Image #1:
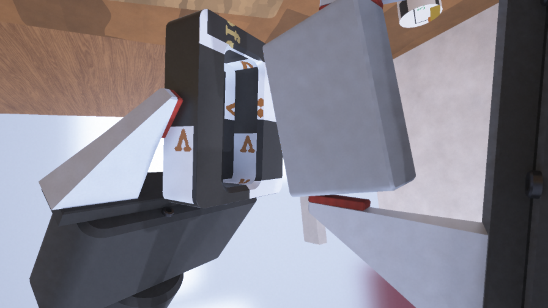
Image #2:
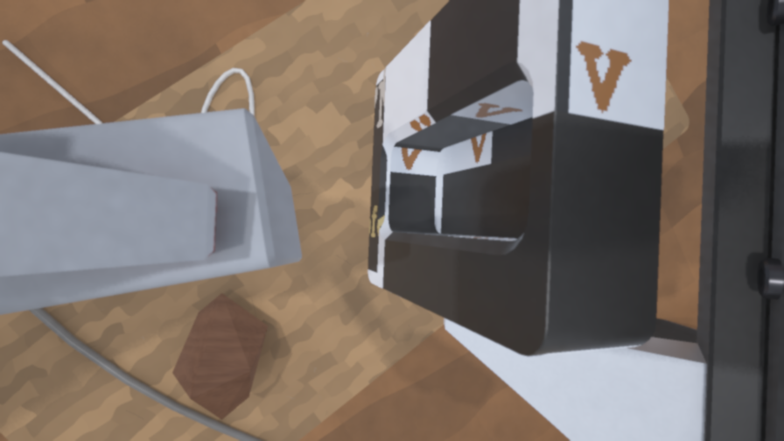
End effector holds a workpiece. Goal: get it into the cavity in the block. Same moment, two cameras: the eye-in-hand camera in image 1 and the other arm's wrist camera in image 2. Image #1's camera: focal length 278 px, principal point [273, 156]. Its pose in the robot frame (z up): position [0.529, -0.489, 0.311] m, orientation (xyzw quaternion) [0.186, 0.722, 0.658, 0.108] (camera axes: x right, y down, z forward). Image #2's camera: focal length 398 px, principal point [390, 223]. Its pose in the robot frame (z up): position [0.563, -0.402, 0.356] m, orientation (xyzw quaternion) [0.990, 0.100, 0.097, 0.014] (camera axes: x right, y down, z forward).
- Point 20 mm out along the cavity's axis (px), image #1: [288, 118]
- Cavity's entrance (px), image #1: [245, 120]

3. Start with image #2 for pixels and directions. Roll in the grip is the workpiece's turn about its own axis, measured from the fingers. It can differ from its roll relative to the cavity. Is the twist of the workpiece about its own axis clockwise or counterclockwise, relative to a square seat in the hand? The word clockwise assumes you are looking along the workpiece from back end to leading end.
Counterclockwise
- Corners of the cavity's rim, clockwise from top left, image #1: [228, 45], [262, 62], [259, 183], [224, 188]
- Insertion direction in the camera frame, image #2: [0.93, 0.04, 0.35]

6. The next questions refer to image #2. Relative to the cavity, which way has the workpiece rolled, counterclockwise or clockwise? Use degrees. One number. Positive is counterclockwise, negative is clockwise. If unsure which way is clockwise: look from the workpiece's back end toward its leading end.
6

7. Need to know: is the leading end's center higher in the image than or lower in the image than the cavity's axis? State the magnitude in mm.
Lower, 8 mm
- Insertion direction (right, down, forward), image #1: [-0.84, -0.03, 0.54]
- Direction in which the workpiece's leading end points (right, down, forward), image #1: [-0.70, 0.15, 0.69]
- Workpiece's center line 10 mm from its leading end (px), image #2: [220, 220]

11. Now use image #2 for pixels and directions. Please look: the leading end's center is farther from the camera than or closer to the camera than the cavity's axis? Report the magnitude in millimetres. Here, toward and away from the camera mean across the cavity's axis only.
Closer, 2 mm

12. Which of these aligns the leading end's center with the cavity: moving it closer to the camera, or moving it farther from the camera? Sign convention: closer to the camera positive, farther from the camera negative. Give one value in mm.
-2
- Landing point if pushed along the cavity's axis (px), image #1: [232, 123]
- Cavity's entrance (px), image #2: [428, 176]
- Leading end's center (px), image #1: [292, 120]
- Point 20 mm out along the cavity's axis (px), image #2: [322, 166]
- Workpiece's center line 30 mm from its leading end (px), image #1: [381, 92]
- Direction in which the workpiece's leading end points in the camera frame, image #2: [0.97, -0.16, 0.17]
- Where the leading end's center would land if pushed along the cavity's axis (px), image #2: [430, 218]
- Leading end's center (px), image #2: [285, 210]

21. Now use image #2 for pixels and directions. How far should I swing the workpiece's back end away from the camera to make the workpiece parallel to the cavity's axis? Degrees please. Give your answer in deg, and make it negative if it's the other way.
-10

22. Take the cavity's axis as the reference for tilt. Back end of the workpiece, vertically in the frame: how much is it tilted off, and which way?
13°, down

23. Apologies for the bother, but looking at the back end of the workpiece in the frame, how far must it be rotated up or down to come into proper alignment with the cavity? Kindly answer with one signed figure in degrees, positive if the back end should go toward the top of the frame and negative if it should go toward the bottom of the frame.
+13°
